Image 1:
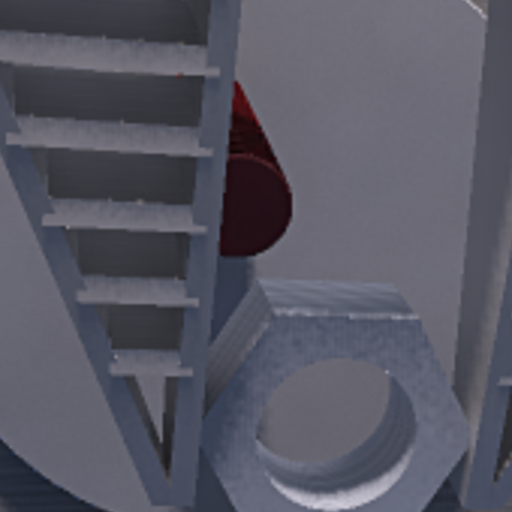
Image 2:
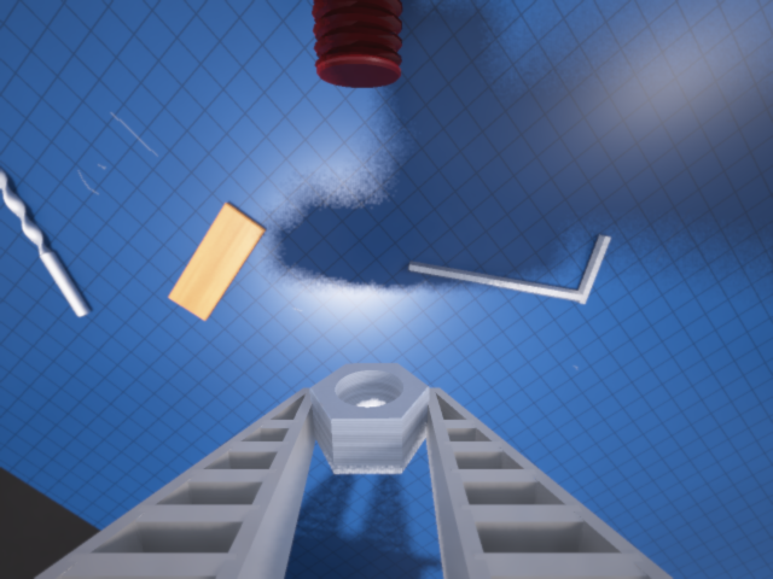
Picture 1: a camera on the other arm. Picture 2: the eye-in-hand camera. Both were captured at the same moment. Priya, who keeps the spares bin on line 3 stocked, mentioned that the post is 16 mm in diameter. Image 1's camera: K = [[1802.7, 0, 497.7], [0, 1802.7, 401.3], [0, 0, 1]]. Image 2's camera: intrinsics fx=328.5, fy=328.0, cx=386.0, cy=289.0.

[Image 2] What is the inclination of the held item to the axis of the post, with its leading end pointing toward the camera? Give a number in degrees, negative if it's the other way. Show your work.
If it were straight, the held item would be seen about 124° from end-on
It's seen about 121° from end-on
Its back end leans 124 - 121 = 3° toward the camera, so its leading end points away from the camera
So: -3
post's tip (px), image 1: (239, 207)
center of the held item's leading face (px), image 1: (315, 392)
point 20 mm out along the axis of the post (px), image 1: (257, 252)
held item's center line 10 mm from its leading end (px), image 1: (331, 423)
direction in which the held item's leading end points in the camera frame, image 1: [-0.26, -0.33, 0.91]
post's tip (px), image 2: (359, 77)
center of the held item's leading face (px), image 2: (369, 386)
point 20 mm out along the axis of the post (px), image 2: (361, 191)
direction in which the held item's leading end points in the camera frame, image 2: [-0.01, -0.97, -0.25]
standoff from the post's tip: 66.3 mm
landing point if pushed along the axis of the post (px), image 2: (363, 78)
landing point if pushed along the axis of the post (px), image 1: (245, 211)

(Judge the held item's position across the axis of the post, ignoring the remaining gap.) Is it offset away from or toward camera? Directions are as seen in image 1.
Away

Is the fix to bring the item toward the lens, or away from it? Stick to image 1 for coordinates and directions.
Toward the lens, 0.8 mm.
